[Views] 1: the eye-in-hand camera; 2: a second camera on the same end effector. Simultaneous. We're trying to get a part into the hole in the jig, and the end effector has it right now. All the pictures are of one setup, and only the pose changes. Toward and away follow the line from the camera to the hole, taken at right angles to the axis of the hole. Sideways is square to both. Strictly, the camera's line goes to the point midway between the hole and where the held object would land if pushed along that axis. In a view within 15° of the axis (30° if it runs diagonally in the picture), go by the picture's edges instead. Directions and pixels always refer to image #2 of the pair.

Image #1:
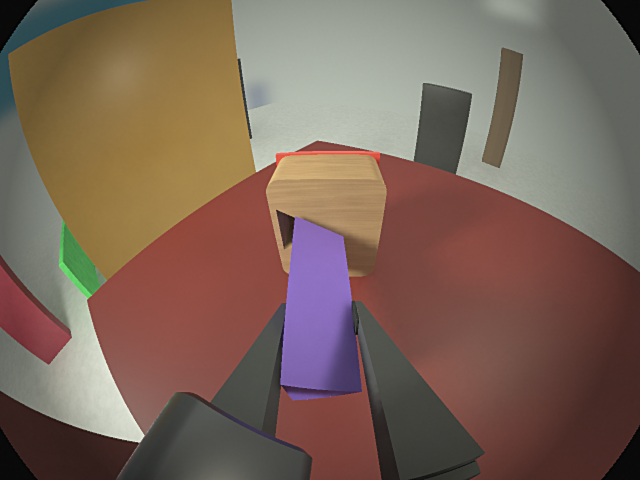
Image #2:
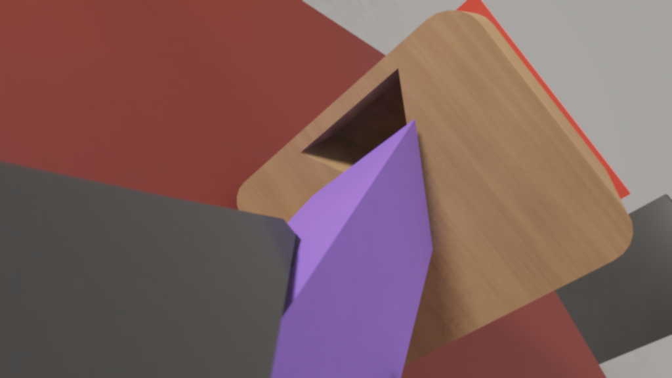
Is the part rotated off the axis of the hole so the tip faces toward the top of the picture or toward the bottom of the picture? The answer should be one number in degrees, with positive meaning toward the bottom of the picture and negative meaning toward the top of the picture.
-2
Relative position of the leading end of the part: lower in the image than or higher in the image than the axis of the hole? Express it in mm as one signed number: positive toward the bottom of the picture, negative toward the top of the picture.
14.1
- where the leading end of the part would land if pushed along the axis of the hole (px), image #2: (386, 187)
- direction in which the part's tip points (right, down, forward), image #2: [0.28, -0.34, 0.90]

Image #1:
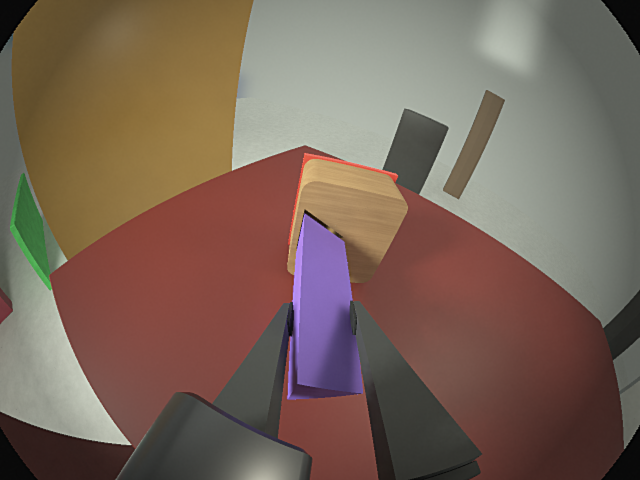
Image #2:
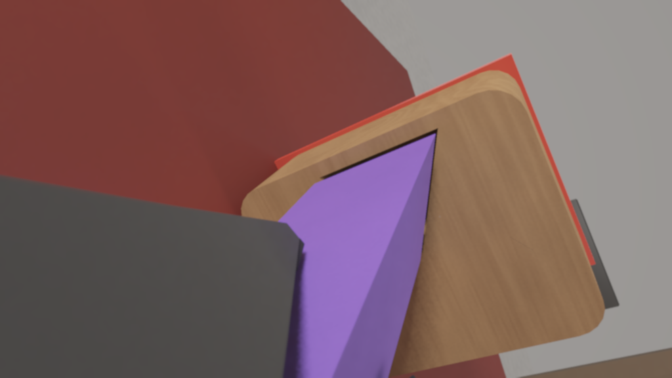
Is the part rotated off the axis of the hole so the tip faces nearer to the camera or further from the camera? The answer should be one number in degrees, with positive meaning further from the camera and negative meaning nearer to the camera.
0
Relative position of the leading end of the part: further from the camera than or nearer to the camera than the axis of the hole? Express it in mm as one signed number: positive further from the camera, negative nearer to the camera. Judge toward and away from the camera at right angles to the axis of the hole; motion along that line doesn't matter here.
0.1
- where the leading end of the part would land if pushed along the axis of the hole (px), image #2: (391, 188)
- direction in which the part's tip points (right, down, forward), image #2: [0.28, -0.34, 0.90]
